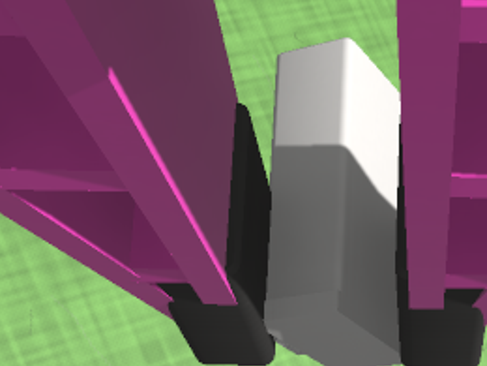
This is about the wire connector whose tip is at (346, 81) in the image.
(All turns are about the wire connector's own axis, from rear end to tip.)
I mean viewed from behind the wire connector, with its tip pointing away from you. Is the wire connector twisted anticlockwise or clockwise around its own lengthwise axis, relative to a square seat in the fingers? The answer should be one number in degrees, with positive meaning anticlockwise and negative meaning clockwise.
24
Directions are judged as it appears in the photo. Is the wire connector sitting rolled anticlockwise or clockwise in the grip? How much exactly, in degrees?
24° anticlockwise
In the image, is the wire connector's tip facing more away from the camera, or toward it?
Away
